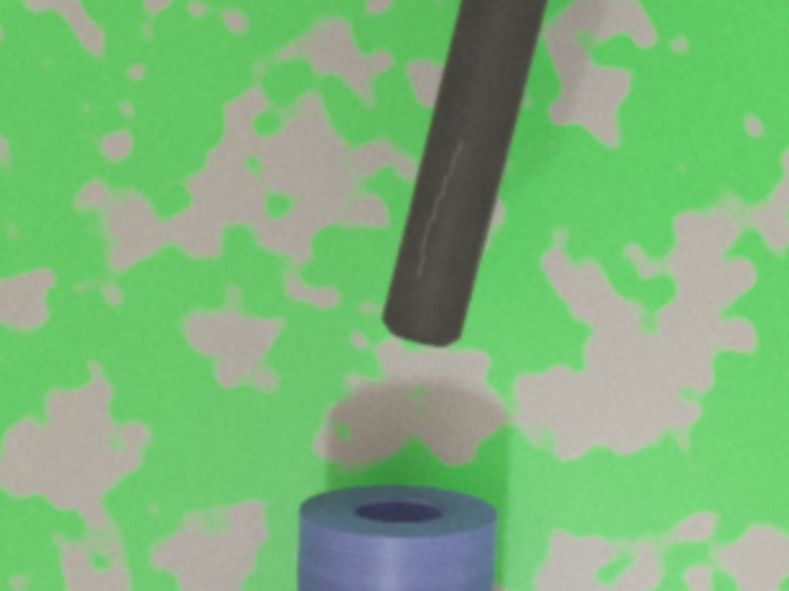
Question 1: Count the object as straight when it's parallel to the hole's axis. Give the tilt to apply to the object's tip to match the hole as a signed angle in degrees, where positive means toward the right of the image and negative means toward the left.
+11.5°
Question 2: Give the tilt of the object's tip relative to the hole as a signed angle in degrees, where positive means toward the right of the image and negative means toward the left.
-11.5°
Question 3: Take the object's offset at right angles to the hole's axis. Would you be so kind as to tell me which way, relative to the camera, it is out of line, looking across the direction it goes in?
Toward the camera
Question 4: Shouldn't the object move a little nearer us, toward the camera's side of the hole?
No
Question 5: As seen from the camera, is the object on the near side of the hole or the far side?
near
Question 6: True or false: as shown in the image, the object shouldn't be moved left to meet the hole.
False
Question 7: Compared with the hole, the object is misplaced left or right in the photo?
Right
